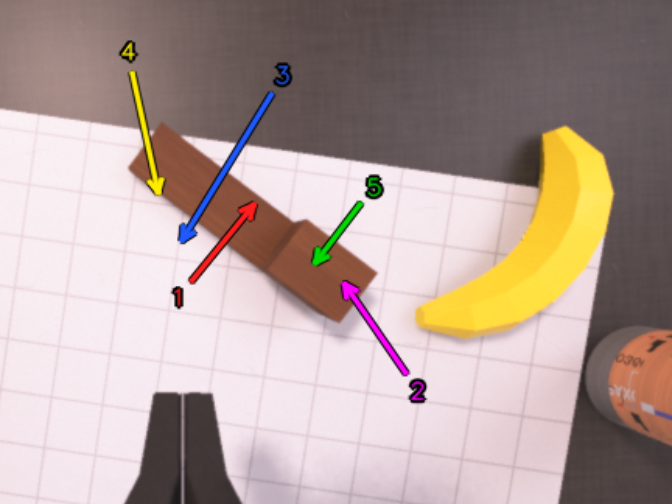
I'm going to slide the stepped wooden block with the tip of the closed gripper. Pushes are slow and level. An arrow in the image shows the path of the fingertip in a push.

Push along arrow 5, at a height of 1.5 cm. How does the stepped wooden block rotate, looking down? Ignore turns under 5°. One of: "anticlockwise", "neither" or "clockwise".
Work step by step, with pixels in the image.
The push goes from [360, 203] to [315, 262].
In the image, it goes mostly down.
The center of mass is at [271, 240].
The push's line passes right of the center of mass.
Pushing down, right of the center of mass, turns it clockwise.
Answer: clockwise
